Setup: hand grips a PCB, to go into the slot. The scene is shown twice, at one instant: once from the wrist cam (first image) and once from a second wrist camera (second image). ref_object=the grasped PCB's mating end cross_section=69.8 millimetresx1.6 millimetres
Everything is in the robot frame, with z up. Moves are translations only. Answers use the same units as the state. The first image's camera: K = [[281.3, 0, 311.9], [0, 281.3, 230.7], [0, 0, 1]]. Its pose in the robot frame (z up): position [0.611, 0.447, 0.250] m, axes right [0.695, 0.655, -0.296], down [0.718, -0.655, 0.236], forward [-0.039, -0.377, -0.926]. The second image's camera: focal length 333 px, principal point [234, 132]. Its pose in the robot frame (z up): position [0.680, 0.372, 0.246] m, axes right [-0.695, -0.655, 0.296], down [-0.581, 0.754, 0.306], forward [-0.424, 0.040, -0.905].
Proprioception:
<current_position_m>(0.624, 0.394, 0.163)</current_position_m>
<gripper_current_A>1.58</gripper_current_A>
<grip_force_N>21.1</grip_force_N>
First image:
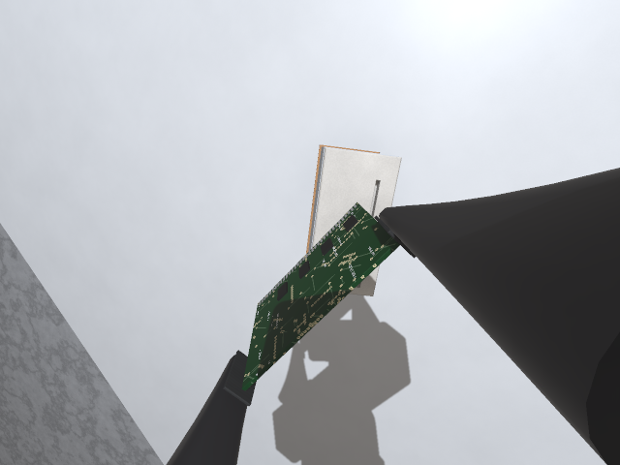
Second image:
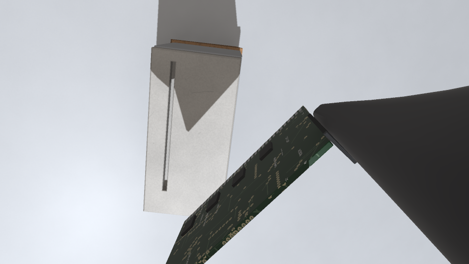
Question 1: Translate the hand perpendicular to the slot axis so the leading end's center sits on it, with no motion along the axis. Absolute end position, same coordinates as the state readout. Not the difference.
(0.653, 0.416, 0.152)
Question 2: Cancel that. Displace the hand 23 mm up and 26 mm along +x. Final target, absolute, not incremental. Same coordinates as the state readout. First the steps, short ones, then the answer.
Now at (0.624, 0.394, 0.163)
Move by (0.026, 0.000, 0.023)
x: 0.624 + 0.026 = 0.650
y: 0.394 + 0.000 = 0.394
z: 0.163 + 0.023 = 0.186
=> (0.650, 0.394, 0.186)
